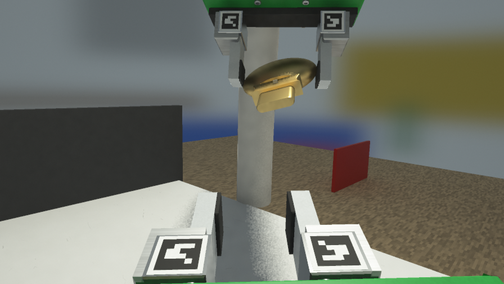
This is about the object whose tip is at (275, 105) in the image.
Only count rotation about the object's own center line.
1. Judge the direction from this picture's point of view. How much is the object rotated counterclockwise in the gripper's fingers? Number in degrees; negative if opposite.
+17
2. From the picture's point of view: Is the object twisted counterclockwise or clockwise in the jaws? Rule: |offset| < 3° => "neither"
Counterclockwise
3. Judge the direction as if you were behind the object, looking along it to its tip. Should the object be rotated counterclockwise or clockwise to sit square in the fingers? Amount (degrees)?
Counterclockwise, 17°
